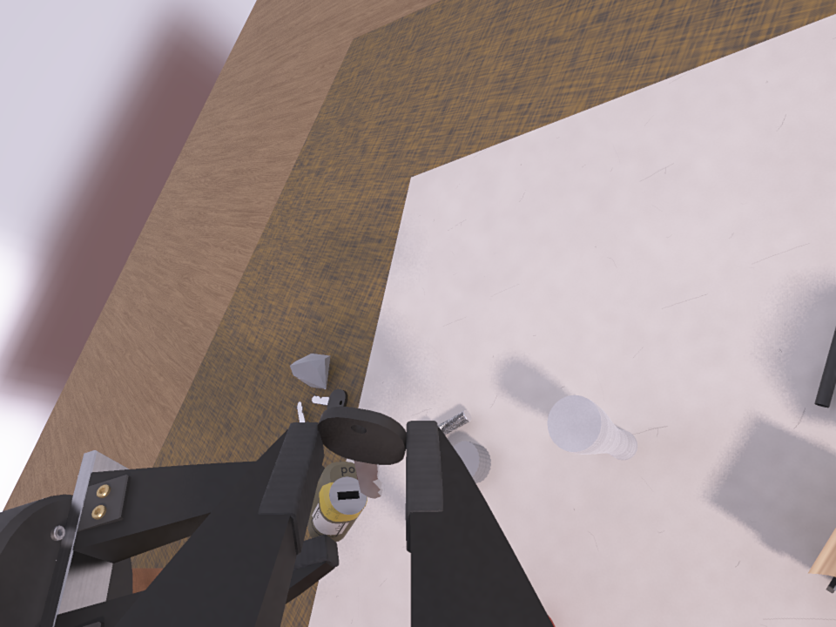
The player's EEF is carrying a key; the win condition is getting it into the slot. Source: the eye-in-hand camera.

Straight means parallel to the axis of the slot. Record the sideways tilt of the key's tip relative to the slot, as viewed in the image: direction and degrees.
Right, 21°
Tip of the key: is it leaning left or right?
Right.
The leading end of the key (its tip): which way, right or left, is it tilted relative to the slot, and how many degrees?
Right, 21°
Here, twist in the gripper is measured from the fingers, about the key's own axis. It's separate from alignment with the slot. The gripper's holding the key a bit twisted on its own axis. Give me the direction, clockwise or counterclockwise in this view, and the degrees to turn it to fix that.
Counterclockwise, 12°
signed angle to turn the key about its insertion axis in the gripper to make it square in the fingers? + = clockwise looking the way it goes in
-12°
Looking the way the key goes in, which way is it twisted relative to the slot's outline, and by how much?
Clockwise, 24°
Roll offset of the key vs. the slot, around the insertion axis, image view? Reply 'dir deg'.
cw 24
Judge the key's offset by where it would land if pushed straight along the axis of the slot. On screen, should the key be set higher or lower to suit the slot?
higher
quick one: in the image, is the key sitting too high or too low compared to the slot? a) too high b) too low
b
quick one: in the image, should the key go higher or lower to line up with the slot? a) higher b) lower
a
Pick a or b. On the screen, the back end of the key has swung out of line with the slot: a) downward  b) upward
a
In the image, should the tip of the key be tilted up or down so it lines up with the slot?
down
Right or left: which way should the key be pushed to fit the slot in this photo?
It should be pushed to the left.
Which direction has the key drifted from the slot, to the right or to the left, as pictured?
It has drifted to the right.
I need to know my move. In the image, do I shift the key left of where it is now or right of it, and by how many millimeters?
Left of it, 6 mm
